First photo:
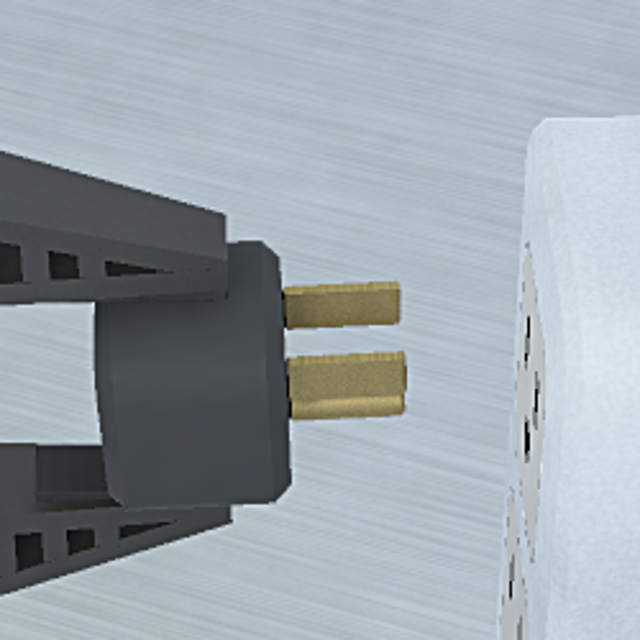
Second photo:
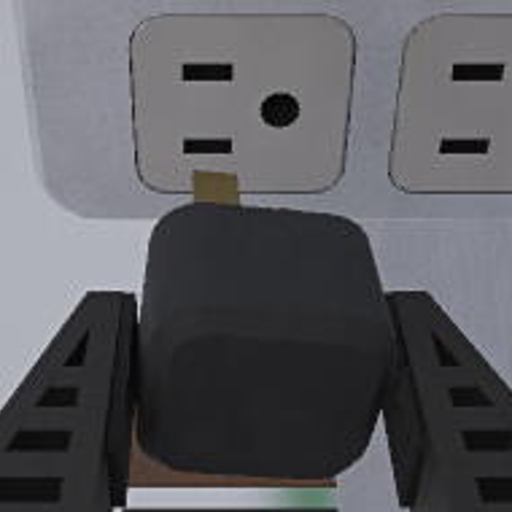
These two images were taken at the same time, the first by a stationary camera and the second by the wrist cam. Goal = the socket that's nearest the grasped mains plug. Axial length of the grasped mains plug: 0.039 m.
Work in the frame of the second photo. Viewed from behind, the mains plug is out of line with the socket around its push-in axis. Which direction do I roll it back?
Counterclockwise
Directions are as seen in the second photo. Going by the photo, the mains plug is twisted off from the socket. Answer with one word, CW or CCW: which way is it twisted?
CW
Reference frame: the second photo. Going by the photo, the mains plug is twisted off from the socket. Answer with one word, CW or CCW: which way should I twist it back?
CCW
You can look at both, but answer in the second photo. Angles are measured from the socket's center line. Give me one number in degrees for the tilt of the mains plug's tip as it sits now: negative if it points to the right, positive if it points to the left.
+3°
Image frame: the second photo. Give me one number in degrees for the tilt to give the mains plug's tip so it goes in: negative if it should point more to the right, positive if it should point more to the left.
-3°
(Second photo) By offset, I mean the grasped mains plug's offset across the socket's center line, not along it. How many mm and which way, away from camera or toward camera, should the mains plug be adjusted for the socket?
8.4 mm toward the camera.
